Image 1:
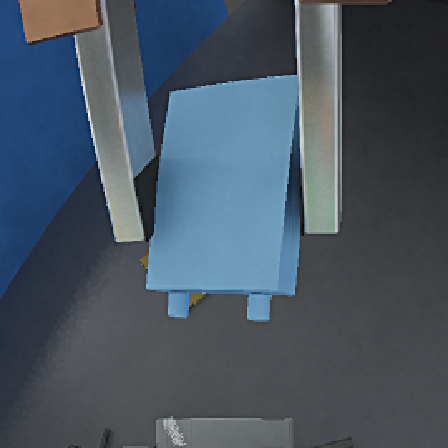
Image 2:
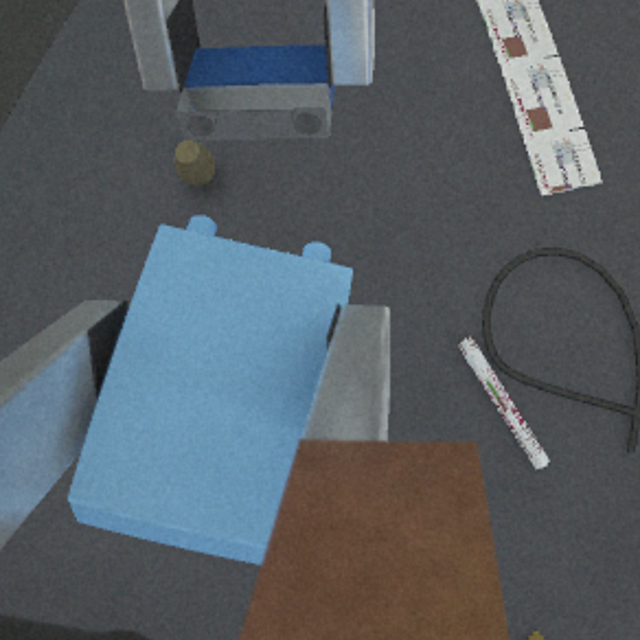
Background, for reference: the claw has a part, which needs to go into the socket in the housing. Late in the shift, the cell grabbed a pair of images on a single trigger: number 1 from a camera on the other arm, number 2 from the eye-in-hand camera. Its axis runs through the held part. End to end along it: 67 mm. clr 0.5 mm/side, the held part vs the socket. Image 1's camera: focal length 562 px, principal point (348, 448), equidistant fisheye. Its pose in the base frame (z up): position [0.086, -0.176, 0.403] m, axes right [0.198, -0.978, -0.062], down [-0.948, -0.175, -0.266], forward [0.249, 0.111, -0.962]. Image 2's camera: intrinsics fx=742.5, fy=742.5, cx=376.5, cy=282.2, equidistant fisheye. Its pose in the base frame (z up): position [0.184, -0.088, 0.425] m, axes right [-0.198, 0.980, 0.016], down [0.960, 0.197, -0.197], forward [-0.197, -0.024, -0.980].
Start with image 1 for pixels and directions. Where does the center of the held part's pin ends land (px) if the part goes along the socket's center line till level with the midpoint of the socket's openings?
(214, 417)
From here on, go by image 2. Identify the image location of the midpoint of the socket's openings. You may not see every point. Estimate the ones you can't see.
(252, 124)
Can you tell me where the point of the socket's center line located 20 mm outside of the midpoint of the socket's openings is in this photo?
(239, 191)
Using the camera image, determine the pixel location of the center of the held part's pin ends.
(260, 236)
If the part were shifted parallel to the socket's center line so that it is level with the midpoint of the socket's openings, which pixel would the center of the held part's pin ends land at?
(275, 144)
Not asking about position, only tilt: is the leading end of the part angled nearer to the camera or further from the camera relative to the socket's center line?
Further
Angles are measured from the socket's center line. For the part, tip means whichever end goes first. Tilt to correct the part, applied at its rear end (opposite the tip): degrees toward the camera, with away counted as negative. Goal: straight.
-4°
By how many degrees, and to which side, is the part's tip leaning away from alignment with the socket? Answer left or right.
5 degrees, right
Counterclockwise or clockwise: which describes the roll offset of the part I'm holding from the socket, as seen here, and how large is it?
Clockwise, 15°.
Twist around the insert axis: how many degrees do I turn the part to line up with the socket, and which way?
15°, counterclockwise
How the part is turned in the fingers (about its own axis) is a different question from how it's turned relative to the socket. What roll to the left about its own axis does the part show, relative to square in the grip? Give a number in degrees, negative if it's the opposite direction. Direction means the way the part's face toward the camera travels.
-15
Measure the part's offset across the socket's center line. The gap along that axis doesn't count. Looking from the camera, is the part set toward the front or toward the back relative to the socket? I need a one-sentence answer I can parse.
It is set toward the back.
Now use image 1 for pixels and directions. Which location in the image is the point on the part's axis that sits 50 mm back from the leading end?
(233, 143)
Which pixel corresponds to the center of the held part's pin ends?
(216, 318)
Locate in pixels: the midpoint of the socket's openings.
(224, 419)
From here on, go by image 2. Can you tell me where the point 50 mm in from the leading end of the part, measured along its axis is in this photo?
(206, 449)
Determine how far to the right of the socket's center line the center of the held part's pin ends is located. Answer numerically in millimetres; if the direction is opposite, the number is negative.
6
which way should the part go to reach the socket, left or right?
left
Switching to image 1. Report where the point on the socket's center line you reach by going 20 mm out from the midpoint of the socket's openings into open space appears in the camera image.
(225, 341)
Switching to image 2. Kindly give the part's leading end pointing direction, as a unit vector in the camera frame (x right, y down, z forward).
[0.10, -0.79, 0.61]
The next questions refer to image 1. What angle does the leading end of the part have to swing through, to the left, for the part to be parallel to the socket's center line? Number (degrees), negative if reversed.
-3
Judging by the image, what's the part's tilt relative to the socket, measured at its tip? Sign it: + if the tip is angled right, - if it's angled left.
-3°
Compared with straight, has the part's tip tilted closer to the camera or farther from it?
Farther from the camera.
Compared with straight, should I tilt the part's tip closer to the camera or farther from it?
Closer to the camera.
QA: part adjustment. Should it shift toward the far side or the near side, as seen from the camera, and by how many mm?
Near side, 7 mm
